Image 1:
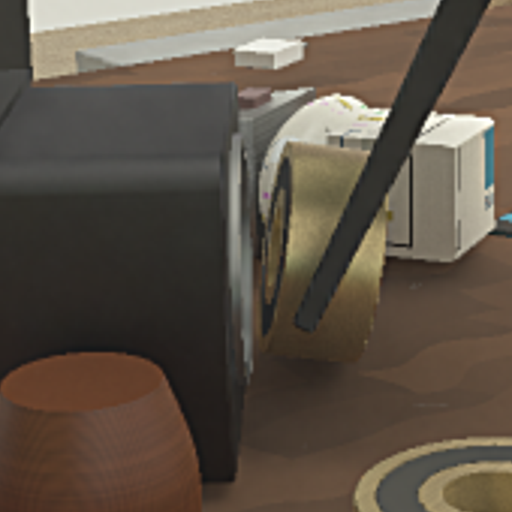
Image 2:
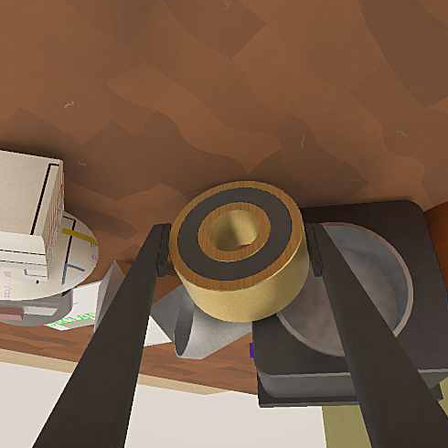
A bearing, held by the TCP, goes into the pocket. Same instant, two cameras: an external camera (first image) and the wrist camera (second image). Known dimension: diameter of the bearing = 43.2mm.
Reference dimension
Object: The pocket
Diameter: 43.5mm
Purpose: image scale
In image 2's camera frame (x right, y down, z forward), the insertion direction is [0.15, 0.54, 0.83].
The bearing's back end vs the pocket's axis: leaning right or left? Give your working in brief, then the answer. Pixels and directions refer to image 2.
Leading end at (245, 263)
10 mm back along its center line: (239, 246)
If it were straight, that would be at (242, 251)
The difference has a component of 3.3 px left
At about 3.06 px/mm, that's 3.3 / 3.06 = 1.1 mm
Its back end leans asin(1.1 / 10) = 6° that way, so its leading end points right
So: left
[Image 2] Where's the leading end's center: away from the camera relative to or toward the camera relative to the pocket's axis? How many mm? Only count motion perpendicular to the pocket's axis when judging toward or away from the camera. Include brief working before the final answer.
Image 2: leading end at (245, 263), pocket at (338, 282)
Image 1: leading end at (275, 246), pocket at (246, 259)
Let g be the gap along the axis, d the offset away from image 2's camera, and s the offset to the right in image 2
s ≈ -30.9 mm
In image 2 it looks -1.3 mm out along the axis: 0.38 g + 0.89 d + 0.25 s = -1.3
In image 1 it looks 5.9 mm out along the axis: 1.0 g + 0.01 d - 0.04 s = 5.9
Solving: g = 4.6 mm, d = 5.3 mm
So: away, 5.3 mm
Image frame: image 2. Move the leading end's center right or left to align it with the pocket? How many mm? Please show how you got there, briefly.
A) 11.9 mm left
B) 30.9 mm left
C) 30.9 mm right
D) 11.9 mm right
Leading end at (245, 263), pocket at (338, 282)
Gap along the axis ≈ 4.5 mm
Pushed straight in, it lands at (246, 268)
Its miss has a component of 91.4 px left
Scale that way ≈ 2.96 px/mm
Offset = 91.4 / 2.96 = 30.9 mm
So: C
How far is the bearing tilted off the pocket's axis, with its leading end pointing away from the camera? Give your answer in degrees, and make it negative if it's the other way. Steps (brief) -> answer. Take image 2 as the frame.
Leading end at (245, 263)
10 mm back along its center line: (239, 246)
If it were straight, that would be at (242, 251)
The difference has a component of 4.9 px away from the camera
At about 2.8 px/mm, that's 4.9 / 2.8 = 1.8 mm
Its back end leans asin(1.8 / 10) = 10° that way, so its leading end points toward the camera
So: -10
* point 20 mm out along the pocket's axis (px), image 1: (353, 256)
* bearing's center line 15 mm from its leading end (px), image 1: (347, 254)
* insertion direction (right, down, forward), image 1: [-1.00, 0.03, -0.02]
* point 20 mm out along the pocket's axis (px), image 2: (343, 257)
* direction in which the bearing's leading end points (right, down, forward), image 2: [0.24, 0.68, 0.70]
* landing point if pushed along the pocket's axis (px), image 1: (252, 246)
